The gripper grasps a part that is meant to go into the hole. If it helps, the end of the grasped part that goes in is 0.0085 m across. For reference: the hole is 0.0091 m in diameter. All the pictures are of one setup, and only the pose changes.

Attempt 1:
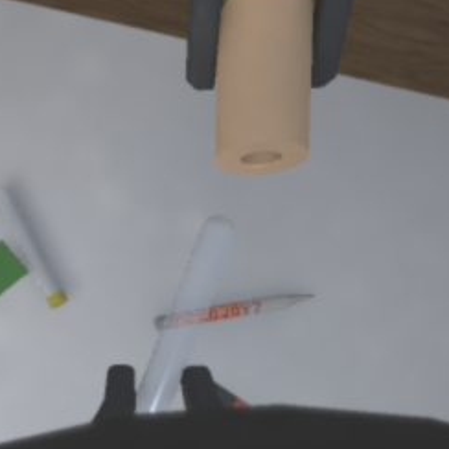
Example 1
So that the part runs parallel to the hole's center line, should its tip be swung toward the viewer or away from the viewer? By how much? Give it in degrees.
Toward, 7°
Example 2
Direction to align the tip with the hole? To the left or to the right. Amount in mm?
Right, 8.0 mm
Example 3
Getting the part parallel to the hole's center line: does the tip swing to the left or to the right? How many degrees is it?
Left, 20°
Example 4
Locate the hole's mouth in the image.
[260, 159]
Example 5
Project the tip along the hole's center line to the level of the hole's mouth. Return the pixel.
[225, 159]

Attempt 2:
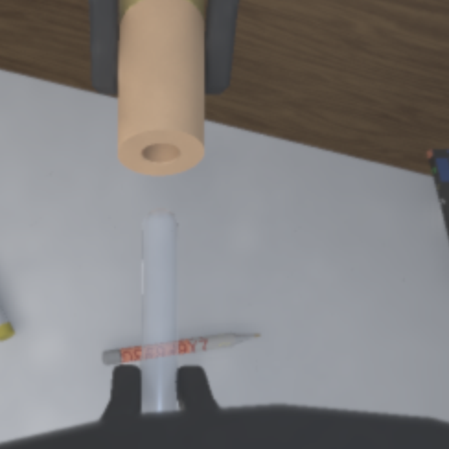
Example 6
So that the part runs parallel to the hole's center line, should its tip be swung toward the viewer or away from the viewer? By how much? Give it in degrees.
0°
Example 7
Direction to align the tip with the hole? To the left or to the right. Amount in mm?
0.0 mm
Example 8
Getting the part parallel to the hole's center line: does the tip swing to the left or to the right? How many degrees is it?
0°
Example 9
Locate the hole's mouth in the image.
[160, 154]
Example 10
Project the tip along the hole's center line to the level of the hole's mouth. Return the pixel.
[160, 154]

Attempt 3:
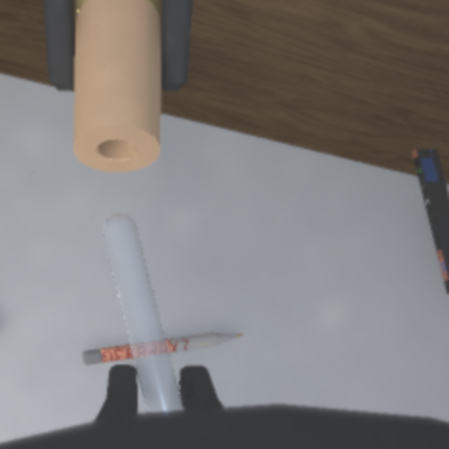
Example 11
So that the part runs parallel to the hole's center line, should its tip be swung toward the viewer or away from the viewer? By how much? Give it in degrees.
Toward, 1°
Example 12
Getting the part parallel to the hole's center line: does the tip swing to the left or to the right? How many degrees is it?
Right, 14°
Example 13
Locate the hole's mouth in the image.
[116, 150]
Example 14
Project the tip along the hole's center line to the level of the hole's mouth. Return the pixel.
[116, 154]

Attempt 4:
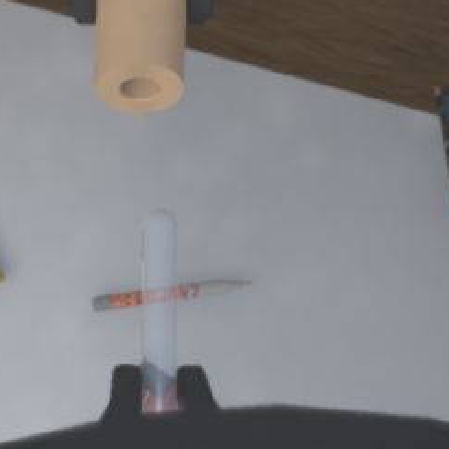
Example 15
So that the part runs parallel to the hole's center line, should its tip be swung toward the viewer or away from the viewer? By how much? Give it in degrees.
Toward, 5°
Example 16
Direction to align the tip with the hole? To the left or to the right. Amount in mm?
Left, 5.6 mm
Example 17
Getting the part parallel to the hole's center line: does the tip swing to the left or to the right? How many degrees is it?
Right, 1°
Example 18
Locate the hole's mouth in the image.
[139, 90]
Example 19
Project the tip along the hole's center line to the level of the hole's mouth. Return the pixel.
[162, 95]

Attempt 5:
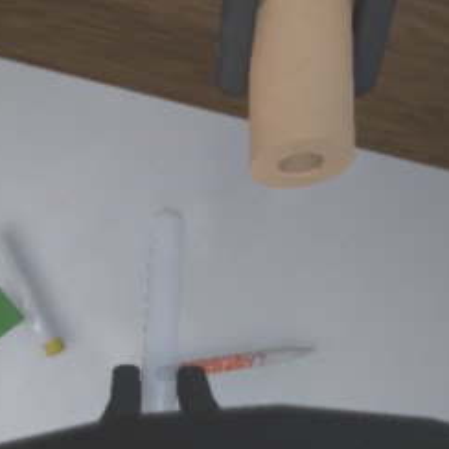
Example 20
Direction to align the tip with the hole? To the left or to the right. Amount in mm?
Right, 29.0 mm
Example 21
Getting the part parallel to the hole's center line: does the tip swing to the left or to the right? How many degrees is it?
Left, 3°
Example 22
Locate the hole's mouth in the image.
[300, 165]
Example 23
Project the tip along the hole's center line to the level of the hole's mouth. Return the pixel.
[169, 195]
